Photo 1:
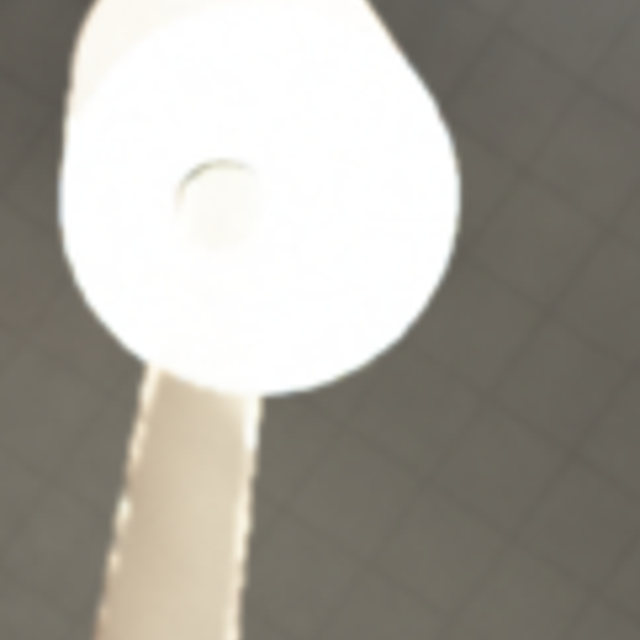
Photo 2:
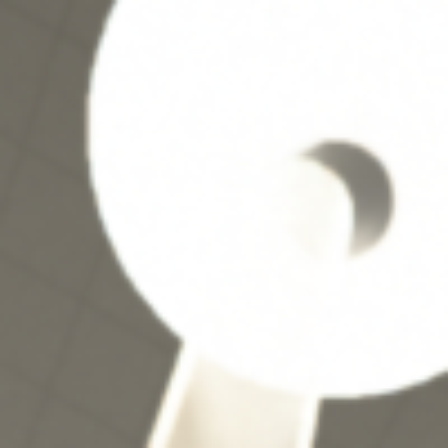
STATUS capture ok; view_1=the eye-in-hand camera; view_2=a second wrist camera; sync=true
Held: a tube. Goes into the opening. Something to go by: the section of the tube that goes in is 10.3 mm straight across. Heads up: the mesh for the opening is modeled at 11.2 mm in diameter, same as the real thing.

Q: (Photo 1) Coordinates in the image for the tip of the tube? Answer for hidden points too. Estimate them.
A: (229, 202)
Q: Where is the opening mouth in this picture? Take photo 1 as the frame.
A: (219, 206)
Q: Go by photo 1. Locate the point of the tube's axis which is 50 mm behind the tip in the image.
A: (184, 511)
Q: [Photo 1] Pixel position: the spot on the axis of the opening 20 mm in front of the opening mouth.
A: (231, 274)
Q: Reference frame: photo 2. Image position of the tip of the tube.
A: (292, 213)
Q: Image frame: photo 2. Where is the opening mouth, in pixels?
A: (333, 205)
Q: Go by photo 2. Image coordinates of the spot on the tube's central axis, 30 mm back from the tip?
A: (251, 372)
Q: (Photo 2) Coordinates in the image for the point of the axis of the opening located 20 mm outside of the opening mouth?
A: (265, 271)
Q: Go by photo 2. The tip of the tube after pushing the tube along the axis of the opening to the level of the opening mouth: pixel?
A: (308, 198)
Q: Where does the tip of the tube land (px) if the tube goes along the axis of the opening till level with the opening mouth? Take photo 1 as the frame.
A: (227, 188)
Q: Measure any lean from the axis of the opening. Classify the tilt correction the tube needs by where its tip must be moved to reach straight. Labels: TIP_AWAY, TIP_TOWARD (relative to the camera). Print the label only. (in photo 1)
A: TIP_AWAY
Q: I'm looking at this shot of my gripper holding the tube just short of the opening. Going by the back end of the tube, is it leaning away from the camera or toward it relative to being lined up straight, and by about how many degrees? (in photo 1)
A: Away from the camera, 9°
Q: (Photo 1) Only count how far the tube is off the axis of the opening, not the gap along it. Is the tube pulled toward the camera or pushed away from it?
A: pulled
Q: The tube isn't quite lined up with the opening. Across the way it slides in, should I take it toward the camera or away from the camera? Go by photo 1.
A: away
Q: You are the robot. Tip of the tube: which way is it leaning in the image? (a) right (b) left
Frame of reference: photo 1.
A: a
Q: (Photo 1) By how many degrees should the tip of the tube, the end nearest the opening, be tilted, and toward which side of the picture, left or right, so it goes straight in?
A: 10° to the left
